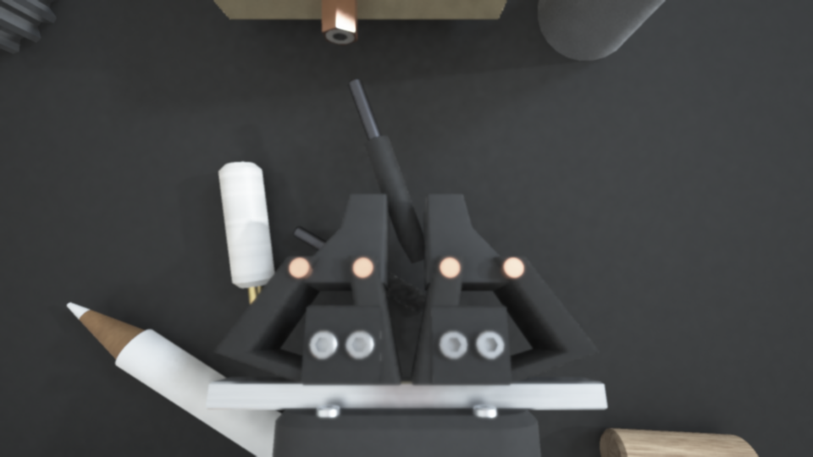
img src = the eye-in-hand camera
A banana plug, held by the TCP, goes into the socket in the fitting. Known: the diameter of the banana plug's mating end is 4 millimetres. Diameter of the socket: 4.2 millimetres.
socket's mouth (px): [340, 36]
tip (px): [354, 81]
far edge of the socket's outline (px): [340, 40]
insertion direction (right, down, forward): [0.00, -1.00, -0.02]
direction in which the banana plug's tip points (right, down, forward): [-0.34, -0.94, 0.00]
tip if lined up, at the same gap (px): [340, 80]
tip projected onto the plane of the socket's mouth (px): [354, 37]

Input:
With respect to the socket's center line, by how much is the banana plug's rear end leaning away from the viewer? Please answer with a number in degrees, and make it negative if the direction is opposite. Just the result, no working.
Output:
-5

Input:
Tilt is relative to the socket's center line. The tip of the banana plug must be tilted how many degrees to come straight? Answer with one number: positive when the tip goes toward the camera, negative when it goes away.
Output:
+5°

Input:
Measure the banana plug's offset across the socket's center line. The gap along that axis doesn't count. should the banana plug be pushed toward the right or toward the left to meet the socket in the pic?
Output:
toward the left

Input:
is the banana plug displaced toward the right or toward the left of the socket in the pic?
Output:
toward the right
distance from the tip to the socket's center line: 3.9 mm
